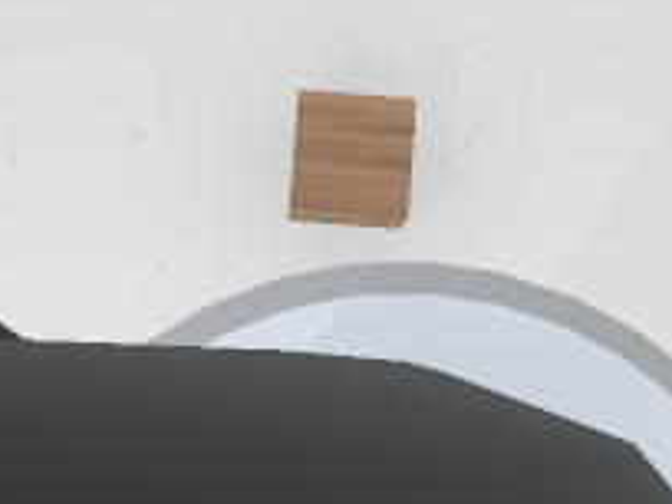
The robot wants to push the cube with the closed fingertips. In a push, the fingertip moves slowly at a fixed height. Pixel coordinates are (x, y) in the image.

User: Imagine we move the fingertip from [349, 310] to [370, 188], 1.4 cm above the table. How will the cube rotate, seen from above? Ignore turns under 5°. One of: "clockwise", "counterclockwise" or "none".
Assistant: counterclockwise
